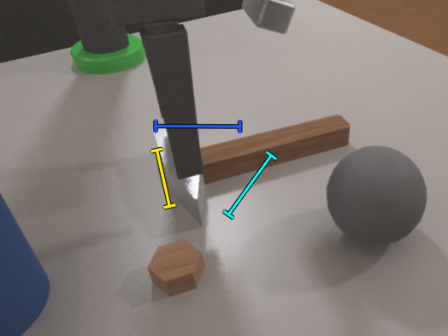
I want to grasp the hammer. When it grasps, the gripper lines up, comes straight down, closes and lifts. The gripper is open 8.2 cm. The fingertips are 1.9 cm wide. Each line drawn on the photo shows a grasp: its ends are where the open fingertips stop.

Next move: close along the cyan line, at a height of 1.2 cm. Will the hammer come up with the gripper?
No
